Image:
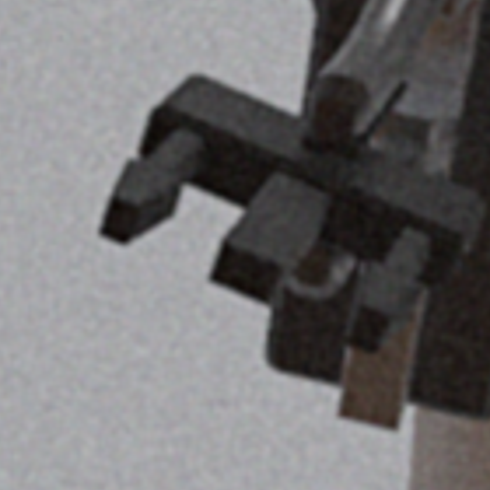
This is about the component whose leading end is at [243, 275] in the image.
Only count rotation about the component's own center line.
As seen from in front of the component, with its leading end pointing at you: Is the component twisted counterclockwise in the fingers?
No
